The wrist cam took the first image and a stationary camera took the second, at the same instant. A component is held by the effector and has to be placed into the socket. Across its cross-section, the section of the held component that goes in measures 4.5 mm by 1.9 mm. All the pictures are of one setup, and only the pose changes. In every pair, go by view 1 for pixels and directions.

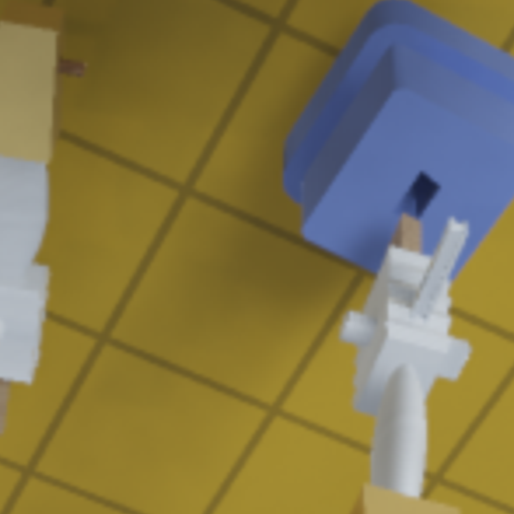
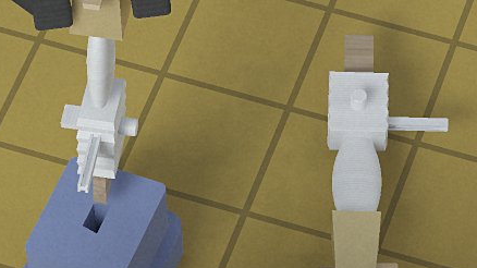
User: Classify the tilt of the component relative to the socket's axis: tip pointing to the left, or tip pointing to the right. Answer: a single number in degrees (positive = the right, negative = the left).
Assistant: 5
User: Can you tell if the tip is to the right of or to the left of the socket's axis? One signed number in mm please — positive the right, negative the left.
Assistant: -1.6
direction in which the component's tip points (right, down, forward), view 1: [0.07, -0.55, 0.83]

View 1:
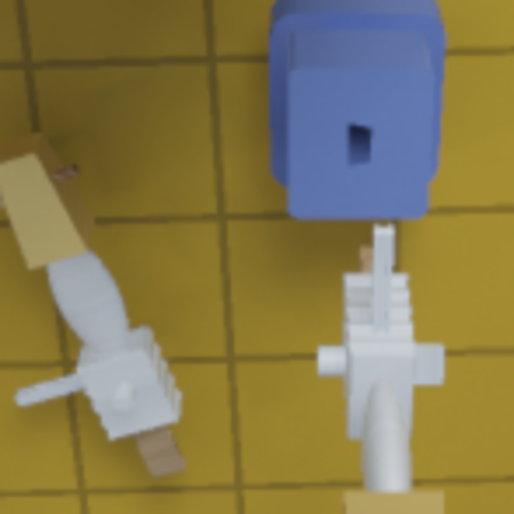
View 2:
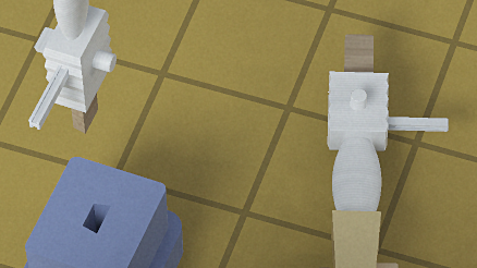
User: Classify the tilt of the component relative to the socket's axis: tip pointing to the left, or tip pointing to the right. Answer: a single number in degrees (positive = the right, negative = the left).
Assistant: 0
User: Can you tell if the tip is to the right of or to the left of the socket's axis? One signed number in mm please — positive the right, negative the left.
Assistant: 0.0
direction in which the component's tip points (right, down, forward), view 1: [-0.01, -0.46, 0.89]
